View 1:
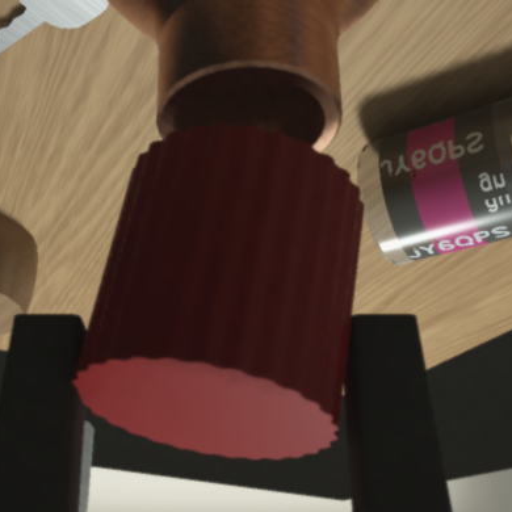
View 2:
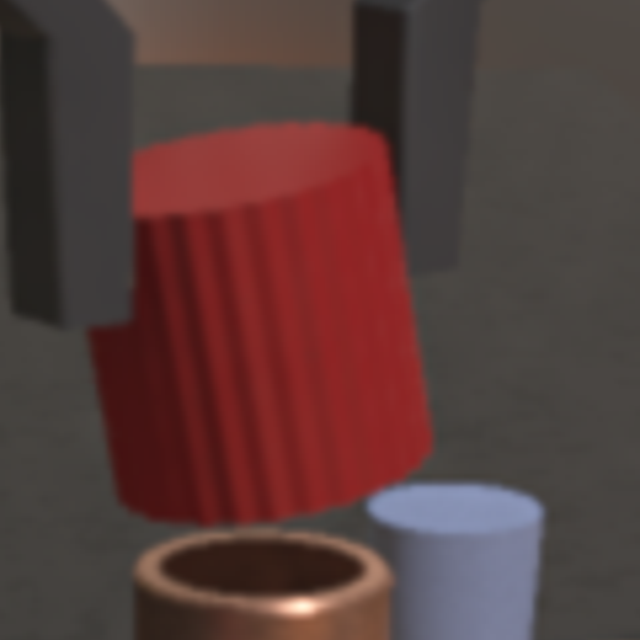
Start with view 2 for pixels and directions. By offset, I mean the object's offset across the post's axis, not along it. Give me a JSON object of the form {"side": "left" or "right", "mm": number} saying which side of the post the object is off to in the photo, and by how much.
{"side": "right", "mm": 0.9}
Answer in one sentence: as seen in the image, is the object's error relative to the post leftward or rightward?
Its error is rightward.
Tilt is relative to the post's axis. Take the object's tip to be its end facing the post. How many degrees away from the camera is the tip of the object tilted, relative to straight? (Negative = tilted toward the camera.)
3.6°
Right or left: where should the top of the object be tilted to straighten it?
right
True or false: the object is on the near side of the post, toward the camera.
True
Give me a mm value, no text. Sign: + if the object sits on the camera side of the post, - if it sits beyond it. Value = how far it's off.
1.9
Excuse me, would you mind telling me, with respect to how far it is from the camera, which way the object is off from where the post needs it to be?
Too near the camera
